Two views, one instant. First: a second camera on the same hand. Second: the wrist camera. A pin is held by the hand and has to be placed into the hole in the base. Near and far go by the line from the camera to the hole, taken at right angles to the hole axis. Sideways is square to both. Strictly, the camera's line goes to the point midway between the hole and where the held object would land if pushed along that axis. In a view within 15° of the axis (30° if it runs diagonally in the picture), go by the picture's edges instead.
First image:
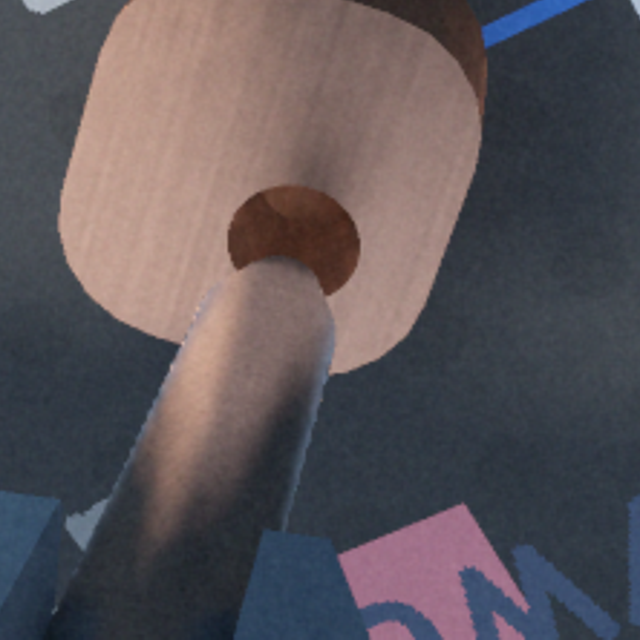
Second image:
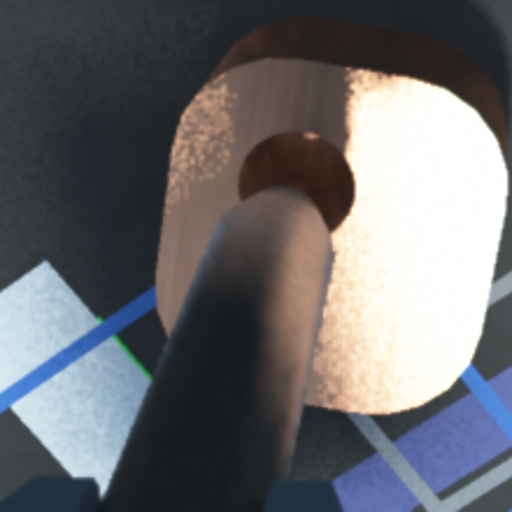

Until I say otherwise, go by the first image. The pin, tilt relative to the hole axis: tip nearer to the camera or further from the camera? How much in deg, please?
further, 4°
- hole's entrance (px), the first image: (293, 244)
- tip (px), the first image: (280, 292)
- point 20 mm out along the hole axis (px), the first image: (249, 389)
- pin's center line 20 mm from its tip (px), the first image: (226, 437)
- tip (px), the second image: (282, 218)
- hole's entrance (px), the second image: (297, 187)
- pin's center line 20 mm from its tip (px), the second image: (242, 348)
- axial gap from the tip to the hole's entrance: 7.2 mm
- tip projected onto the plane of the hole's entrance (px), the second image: (296, 186)
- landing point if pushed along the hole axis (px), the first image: (294, 246)
